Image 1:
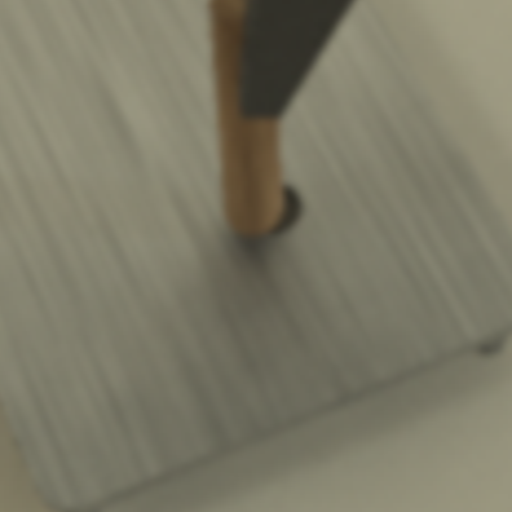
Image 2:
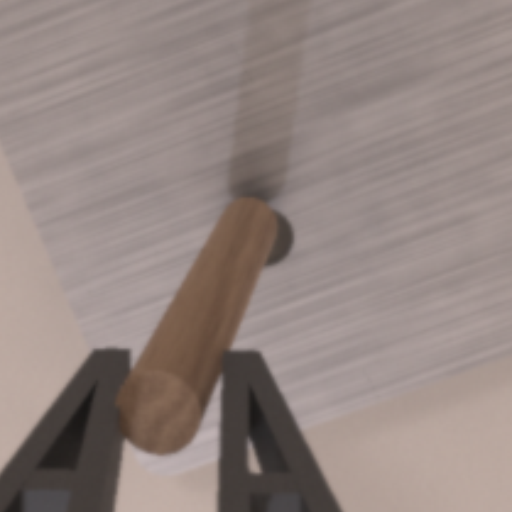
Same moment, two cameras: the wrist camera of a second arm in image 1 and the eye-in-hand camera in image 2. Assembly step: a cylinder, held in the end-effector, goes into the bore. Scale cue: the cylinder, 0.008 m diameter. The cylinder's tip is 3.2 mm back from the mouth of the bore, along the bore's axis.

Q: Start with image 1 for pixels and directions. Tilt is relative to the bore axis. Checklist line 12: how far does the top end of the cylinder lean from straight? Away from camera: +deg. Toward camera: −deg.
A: -6°
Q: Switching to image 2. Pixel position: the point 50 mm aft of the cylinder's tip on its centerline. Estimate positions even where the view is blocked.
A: (173, 379)
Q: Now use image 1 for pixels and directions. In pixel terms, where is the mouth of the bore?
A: (271, 207)
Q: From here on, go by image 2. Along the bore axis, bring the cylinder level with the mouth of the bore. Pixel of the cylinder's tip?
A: (249, 217)
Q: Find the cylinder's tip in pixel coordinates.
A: (248, 225)
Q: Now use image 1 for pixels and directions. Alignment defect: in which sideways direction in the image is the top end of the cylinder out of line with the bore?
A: Left
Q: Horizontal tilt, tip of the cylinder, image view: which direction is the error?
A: Right
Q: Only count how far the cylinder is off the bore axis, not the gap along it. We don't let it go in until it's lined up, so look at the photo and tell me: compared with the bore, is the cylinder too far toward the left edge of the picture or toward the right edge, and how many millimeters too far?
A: Toward the left edge, 2.6 mm
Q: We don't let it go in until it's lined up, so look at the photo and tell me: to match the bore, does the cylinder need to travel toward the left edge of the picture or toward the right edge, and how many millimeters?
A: Toward the right edge, 2.6 mm
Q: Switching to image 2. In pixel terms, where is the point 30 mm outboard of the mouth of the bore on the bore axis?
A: (256, 328)
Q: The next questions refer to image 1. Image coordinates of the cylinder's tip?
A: (252, 208)
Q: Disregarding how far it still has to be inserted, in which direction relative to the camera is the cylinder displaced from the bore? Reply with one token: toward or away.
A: toward
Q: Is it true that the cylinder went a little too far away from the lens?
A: No
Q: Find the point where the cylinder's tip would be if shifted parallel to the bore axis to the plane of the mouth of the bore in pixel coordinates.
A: (251, 220)
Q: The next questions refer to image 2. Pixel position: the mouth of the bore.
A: (263, 237)
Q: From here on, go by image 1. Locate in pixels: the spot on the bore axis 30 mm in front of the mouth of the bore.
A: (278, 89)
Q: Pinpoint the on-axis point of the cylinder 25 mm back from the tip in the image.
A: (249, 129)
